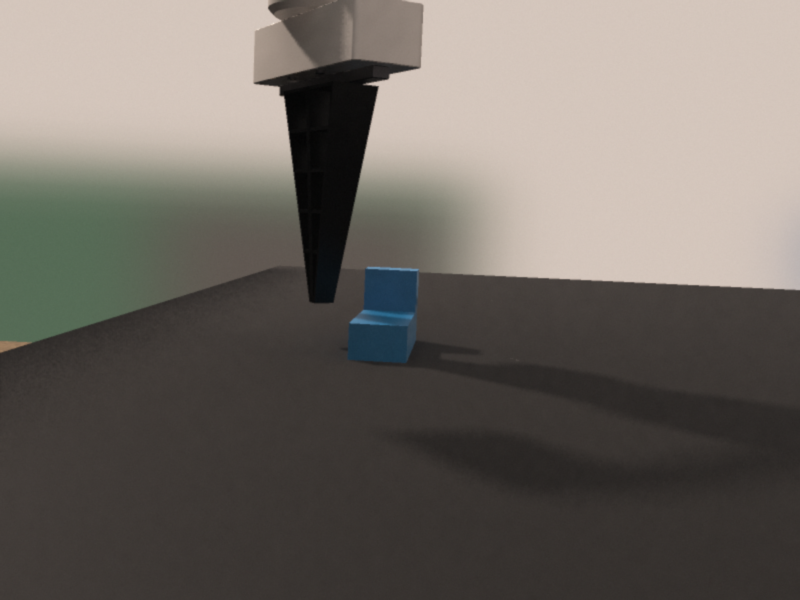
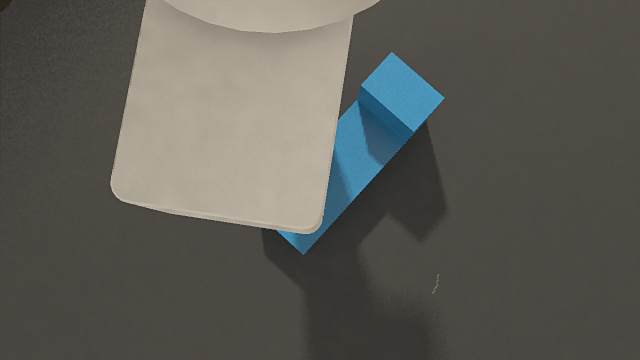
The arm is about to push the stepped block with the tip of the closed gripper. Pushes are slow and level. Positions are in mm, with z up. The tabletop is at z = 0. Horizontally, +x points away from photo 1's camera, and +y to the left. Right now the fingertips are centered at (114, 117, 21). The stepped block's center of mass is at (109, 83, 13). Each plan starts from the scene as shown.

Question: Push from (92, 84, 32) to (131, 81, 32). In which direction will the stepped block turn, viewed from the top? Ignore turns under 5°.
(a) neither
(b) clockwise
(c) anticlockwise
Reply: a

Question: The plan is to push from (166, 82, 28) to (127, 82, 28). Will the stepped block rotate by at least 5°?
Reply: No

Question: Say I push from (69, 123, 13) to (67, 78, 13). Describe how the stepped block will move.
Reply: It slides, and turns counterclockwise by about 25° (seen from above).

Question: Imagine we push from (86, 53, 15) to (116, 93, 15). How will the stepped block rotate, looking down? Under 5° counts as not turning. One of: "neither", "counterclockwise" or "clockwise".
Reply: clockwise

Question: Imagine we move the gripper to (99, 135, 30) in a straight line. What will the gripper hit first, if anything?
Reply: Nothing

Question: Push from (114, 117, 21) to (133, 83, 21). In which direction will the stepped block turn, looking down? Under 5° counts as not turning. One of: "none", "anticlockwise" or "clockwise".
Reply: clockwise

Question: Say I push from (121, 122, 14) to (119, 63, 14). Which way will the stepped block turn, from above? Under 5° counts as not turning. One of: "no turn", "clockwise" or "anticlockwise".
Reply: clockwise

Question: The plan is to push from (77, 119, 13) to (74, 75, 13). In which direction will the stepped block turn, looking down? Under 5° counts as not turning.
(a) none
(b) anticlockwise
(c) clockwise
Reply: b

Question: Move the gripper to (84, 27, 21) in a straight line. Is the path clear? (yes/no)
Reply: yes

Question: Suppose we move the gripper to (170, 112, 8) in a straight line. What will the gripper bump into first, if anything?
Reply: Nothing
